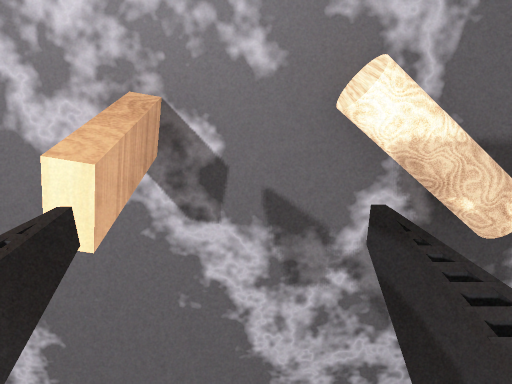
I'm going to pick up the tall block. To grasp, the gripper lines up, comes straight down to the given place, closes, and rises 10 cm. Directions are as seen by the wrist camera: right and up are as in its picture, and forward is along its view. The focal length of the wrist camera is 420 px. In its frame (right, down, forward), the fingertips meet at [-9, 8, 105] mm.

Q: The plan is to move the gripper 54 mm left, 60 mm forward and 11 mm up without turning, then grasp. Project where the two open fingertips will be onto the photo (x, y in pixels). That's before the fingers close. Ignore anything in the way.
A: [5, 186] and [190, 185]

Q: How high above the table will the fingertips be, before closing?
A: 81 mm

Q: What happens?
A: It's held firmly, and lifts cleanly.

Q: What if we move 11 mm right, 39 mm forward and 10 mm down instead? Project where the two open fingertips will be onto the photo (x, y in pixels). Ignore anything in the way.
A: [157, 245] and [370, 244]

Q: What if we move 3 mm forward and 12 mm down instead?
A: [80, 272] and [365, 271]
